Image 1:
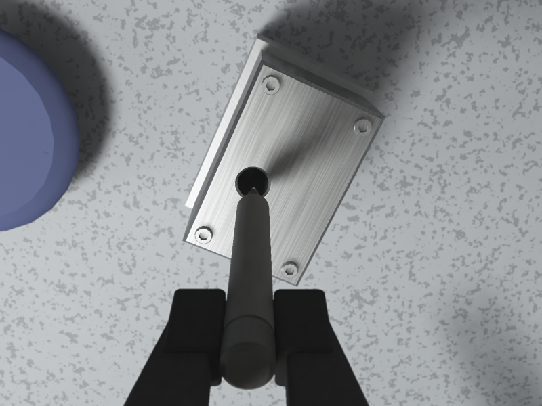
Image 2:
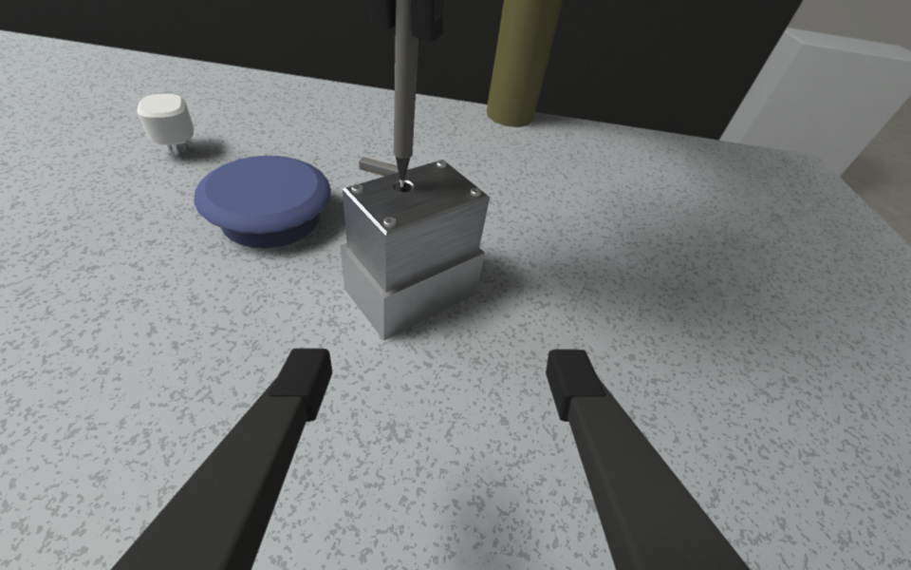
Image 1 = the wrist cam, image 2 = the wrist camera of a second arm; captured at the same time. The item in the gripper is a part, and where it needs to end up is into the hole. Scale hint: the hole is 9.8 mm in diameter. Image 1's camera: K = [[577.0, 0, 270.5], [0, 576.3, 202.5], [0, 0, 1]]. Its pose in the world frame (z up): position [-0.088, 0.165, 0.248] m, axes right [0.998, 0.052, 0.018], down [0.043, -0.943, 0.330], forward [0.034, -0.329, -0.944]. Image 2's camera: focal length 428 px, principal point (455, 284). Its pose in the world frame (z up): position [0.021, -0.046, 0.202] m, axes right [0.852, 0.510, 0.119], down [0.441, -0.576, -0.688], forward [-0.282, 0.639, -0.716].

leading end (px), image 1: (253, 188)
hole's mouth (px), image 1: (252, 183)
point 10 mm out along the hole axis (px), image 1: (252, 193)
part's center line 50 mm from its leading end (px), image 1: (251, 254)
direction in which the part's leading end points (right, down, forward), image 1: [-0.02, -0.33, 0.94]
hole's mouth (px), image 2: (403, 186)
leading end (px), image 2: (401, 186)
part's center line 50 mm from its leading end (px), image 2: (405, 87)
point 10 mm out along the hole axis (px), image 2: (403, 168)
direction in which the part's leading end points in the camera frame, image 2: [-0.12, 0.69, 0.72]
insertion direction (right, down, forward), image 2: [-0.12, 0.69, 0.72]
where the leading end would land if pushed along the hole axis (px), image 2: (401, 187)
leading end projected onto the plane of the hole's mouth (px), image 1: (253, 188)

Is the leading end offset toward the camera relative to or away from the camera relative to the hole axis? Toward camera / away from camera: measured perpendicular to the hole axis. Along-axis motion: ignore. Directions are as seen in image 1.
away

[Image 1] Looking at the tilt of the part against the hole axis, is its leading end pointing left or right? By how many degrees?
0 degrees

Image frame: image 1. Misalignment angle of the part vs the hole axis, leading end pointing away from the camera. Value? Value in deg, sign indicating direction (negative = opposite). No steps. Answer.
0
